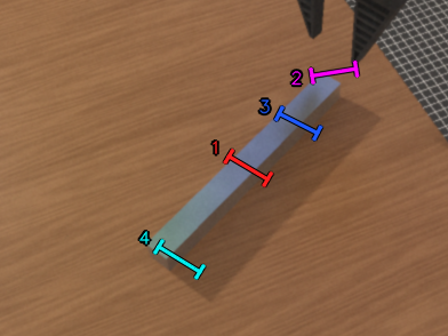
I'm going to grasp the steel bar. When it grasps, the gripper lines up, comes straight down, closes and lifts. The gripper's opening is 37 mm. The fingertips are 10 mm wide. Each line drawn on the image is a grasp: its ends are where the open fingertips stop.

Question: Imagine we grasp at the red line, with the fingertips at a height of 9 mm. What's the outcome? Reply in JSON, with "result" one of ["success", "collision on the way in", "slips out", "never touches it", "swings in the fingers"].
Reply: {"result": "success"}
